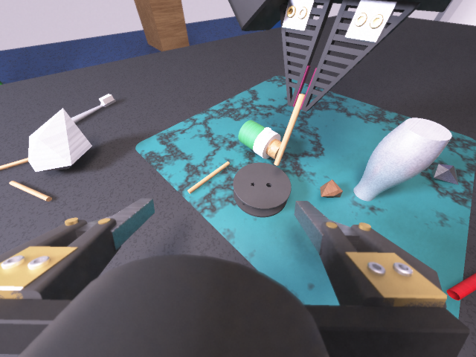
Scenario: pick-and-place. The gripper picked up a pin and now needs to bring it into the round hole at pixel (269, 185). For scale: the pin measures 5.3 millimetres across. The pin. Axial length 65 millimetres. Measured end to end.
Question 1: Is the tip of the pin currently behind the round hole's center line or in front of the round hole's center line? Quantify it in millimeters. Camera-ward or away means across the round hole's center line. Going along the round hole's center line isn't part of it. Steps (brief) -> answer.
Leading end at [276, 164], round hole at [269, 185]
Gap along the axis ≈ 25.5 mm
Pushed straight in, it lands at [272, 180]
Its miss has a component of 5.7 px away from the viewer
Scale that way ≈ 0.7 px/mm
Offset = 5.7 / 0.7 = 8.1 mm
Answer: 8.1 mm behind

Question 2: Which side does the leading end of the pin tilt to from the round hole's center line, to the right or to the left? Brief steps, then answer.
Leading end at [276, 164]
50 mm back along its center line: [295, 114]
If it were straight, that would be at [287, 119]
The difference has a component of 6.7 px to the right
At about 1.28 px/mm, that's 6.7 / 1.28 = 5.2 mm
Its upper end leans asin(5.2 / 50) = 6° that way, so its leading end points to the left
Answer: Left

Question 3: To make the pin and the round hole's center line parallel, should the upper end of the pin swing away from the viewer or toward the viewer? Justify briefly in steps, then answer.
If it were straight, the pin would be seen about 46° from end-on
It's seen about 60° from end-on
Its upper end leans 60 - 46 = 14° away from the viewer, so its leading end points toward the viewer
Answer: Toward
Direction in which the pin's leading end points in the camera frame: [-0.17, 0.77, 0.62]
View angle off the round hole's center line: 38°
